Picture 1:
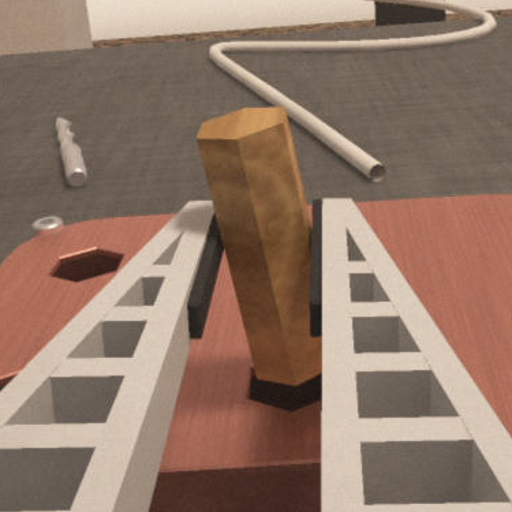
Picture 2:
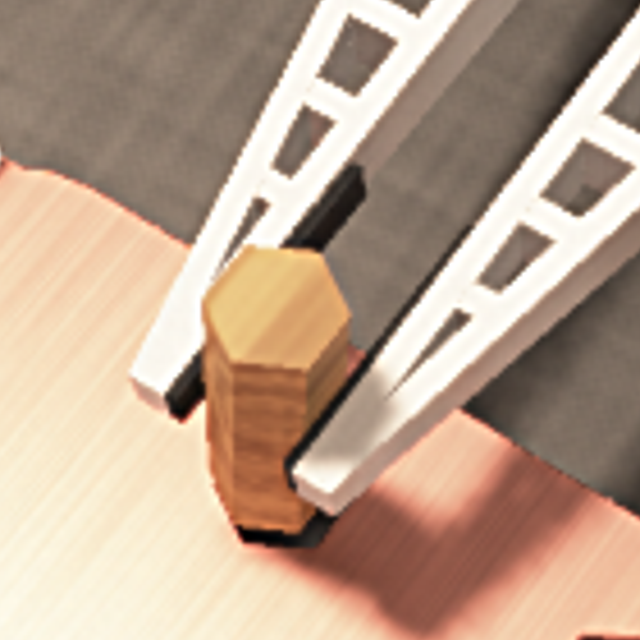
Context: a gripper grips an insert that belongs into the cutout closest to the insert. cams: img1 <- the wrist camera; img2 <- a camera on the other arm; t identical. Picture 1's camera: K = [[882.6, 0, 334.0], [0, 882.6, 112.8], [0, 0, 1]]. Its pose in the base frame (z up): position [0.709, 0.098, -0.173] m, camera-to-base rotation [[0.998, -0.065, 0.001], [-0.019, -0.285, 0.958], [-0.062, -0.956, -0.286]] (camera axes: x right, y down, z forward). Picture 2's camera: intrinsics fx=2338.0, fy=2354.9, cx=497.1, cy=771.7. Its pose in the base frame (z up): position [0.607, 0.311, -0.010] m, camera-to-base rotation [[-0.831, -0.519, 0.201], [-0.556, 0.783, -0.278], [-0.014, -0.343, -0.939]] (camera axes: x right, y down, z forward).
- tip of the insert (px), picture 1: (297, 358)
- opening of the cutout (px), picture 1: (293, 379)
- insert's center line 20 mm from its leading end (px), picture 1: (271, 249)
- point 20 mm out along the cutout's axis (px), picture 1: (283, 268)
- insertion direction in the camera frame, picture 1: [0.06, 0.96, 0.29]
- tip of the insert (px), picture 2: (272, 477)
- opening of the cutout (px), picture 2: (285, 489)
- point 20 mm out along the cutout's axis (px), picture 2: (267, 405)
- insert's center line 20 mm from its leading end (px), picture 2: (274, 400)
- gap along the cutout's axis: 0.0034 m
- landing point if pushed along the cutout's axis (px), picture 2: (275, 490)
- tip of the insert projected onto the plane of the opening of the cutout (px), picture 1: (298, 376)

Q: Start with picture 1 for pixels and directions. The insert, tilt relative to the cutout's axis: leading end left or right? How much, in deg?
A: 7° right

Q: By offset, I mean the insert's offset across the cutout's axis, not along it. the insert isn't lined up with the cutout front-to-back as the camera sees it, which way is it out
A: back, away from the camera

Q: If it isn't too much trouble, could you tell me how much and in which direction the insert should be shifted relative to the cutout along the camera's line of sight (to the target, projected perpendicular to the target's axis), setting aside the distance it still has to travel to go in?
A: 0.7 mm toward the camera

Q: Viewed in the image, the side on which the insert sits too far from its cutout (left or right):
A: Right

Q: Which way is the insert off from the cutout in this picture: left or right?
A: right

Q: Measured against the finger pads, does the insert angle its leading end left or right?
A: right

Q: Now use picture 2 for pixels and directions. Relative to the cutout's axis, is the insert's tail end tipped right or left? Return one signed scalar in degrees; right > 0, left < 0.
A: 6

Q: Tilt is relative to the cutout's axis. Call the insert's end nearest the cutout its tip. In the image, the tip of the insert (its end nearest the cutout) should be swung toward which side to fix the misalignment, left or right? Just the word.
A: right
